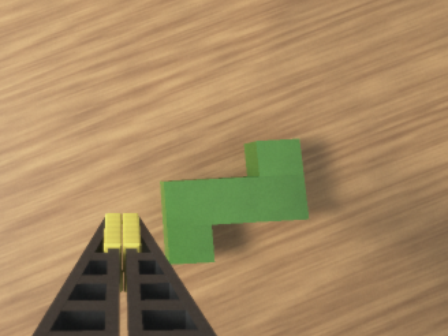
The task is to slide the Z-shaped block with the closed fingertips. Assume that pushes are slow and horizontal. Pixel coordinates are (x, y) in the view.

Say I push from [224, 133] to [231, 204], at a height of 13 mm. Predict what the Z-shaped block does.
It slides along with almost no turn.
